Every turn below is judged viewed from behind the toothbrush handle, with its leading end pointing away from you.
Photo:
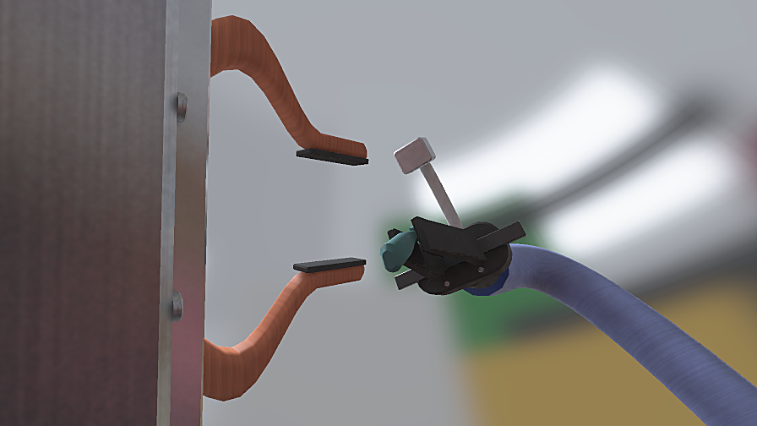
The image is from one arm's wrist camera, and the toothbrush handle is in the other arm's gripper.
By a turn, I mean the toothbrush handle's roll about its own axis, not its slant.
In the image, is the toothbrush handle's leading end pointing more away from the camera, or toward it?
toward

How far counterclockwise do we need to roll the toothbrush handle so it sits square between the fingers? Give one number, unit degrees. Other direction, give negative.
-11

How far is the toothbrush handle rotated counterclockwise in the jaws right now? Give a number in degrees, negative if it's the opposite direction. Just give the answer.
11
